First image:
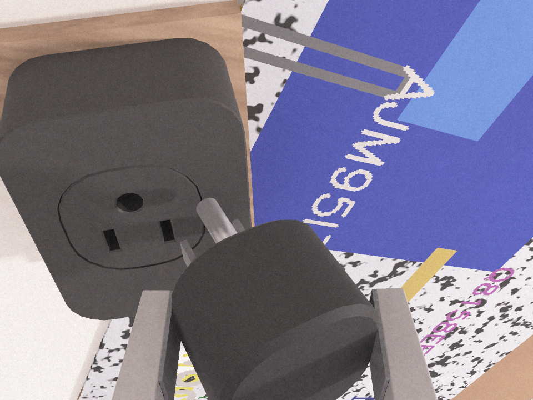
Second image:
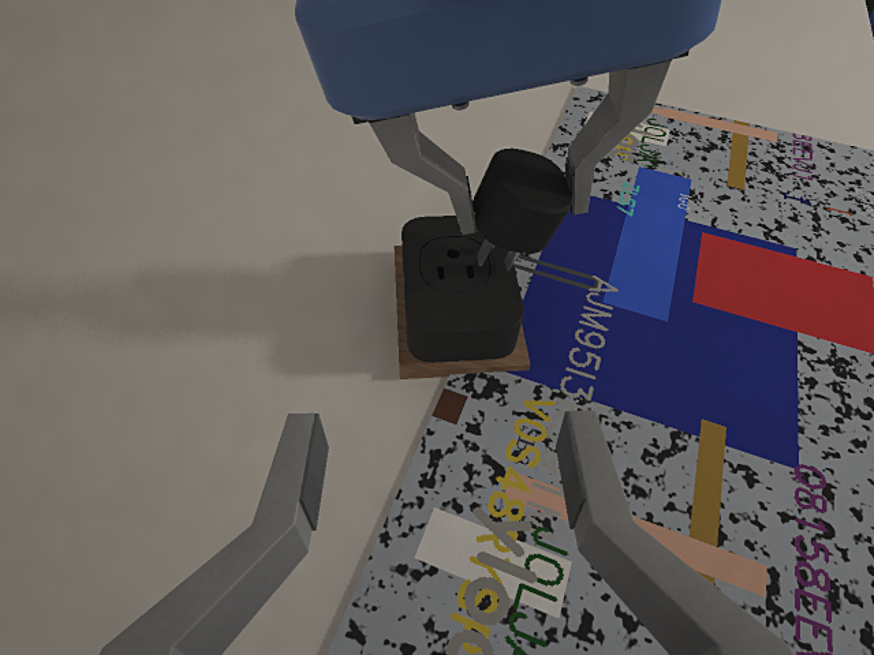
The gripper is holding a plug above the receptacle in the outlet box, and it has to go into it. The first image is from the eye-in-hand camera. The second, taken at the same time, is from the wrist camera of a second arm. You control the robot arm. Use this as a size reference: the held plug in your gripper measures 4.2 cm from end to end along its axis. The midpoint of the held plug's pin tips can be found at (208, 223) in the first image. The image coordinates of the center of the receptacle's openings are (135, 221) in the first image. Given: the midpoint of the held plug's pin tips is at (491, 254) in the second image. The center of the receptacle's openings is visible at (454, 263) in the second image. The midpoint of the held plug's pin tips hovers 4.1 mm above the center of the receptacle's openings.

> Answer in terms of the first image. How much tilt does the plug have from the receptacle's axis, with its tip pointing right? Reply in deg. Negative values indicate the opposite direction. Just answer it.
-16
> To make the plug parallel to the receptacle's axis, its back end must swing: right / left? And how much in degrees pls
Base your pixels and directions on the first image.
left, 16°
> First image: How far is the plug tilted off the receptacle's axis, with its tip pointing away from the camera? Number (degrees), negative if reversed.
1
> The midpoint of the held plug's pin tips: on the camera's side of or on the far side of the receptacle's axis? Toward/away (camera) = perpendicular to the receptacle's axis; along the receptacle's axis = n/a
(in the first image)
camera's side
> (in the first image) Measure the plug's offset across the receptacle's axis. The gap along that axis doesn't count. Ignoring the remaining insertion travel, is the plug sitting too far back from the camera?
No.
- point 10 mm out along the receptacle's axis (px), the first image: (137, 256)
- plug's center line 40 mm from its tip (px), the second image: (531, 182)
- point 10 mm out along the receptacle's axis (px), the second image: (455, 246)
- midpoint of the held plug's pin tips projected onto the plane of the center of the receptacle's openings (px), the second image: (490, 261)
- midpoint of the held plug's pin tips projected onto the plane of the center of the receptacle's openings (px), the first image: (205, 209)
